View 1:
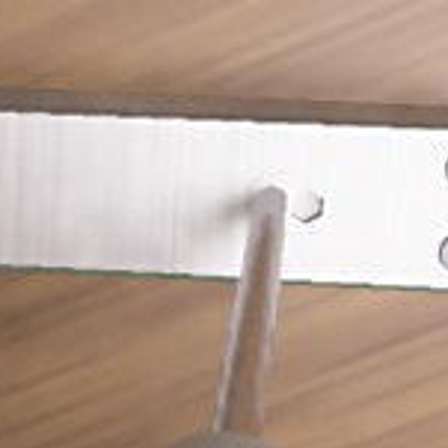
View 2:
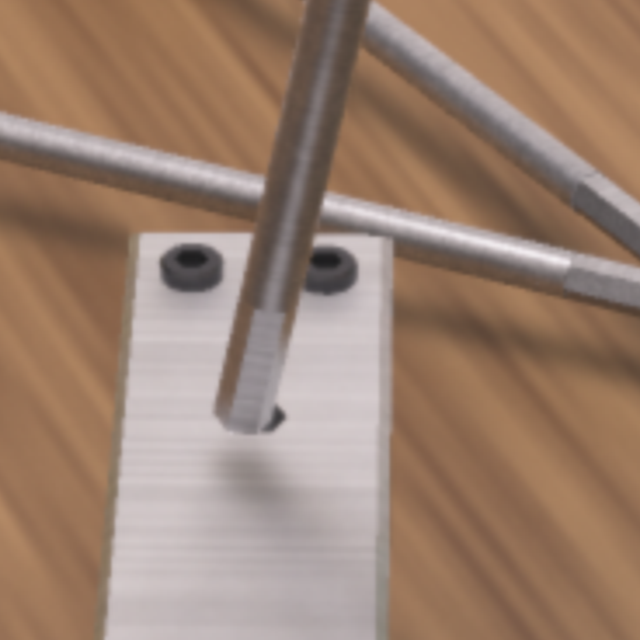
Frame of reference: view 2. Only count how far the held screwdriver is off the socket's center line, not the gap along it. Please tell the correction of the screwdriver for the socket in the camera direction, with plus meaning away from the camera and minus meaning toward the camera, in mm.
+3.7 mm
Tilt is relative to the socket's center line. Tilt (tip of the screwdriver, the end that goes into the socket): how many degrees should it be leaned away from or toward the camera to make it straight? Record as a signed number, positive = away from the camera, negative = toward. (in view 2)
-6°
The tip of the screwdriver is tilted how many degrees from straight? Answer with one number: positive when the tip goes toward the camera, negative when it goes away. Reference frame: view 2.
-6°
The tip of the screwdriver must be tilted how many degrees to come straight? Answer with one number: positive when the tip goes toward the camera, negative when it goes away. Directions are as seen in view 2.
+6°
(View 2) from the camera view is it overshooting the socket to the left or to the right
to the left
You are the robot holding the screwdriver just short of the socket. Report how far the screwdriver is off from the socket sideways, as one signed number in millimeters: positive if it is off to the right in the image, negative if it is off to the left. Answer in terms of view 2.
-0.9 mm
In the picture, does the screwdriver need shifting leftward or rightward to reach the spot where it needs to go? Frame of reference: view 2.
It needs shifting rightward.
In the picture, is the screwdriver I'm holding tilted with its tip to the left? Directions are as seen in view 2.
Yes
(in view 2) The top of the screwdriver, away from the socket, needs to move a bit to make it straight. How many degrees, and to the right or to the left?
11° to the left
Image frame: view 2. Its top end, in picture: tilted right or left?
right
